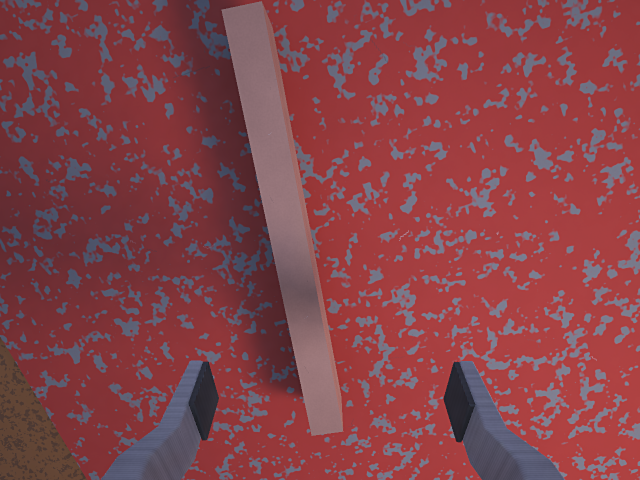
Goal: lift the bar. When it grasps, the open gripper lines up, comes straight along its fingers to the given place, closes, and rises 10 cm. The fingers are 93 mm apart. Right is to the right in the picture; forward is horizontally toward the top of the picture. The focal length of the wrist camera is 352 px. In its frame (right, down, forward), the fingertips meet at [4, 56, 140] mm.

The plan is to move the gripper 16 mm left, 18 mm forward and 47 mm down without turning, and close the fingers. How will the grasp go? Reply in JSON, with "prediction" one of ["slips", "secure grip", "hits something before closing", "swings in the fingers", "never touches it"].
{"prediction": "secure grip"}
